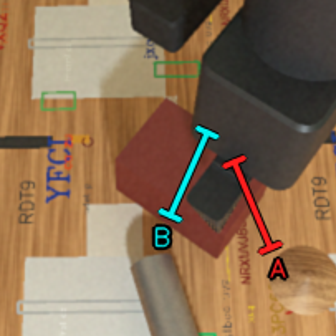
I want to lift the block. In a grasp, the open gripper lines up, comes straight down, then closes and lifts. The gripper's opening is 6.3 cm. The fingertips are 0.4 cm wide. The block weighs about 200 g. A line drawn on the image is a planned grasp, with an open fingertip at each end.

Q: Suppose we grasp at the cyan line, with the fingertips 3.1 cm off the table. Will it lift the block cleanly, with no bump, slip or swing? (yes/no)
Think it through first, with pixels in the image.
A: Open fingertips: [170, 215] and [207, 132]
Way in: clear.
The fingers overlap it by 1.9 cm from their tips.
Width at the pads: 5.6 cm
Once gripped, the pads press on it about 15° from head-on.
Weight: about 200 g
Center of mass: [191, 179], 0.3 cm horizontally from the middle of where it's gripped
The pads can hold that.
Answer: yes
